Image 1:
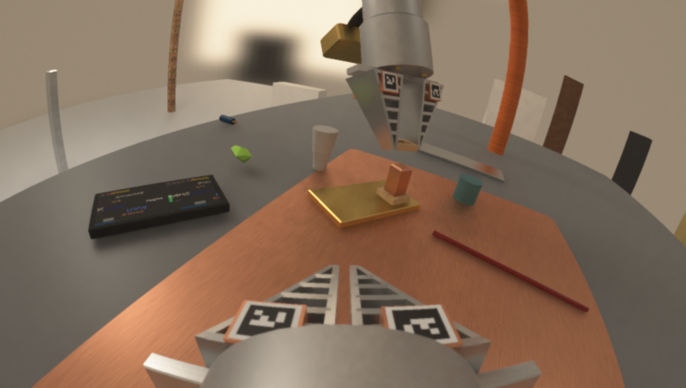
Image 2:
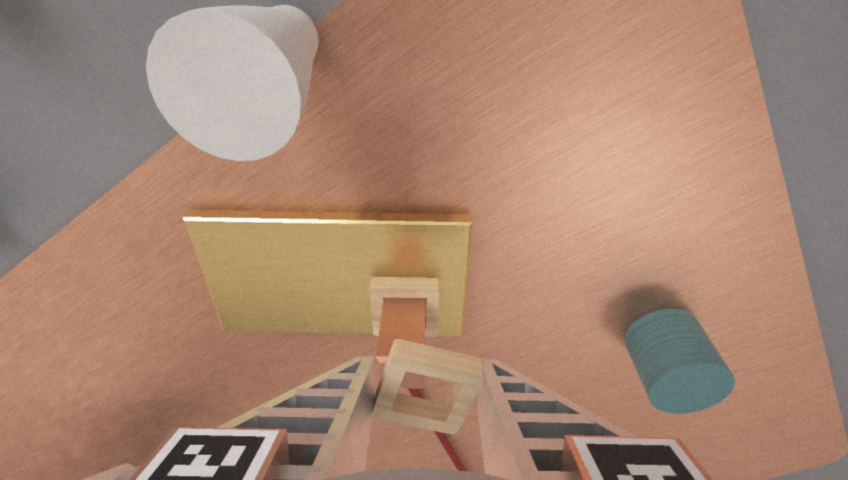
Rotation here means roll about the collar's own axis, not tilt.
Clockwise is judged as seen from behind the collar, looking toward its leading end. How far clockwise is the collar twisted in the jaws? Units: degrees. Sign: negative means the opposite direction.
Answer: 16

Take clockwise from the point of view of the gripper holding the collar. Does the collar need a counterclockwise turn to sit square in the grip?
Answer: yes

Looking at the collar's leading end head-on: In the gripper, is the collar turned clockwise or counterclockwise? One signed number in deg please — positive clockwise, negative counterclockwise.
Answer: -16
